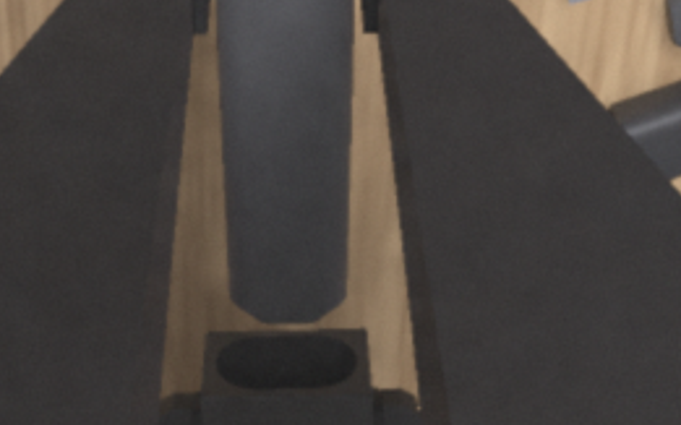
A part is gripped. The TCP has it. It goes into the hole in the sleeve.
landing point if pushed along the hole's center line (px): [289, 360]
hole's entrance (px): [286, 361]
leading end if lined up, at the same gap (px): [284, 313]
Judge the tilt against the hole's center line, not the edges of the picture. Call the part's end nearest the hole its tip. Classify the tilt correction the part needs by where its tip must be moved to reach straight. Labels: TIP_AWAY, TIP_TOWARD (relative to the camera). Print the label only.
TIP_TOWARD
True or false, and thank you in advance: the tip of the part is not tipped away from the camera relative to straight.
False
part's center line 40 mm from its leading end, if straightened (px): [280, 52]
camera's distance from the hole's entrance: 17.3 cm
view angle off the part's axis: 43°
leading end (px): [288, 312]
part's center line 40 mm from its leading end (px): [285, 74]
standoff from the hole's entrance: 9.0 mm
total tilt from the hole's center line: 7°
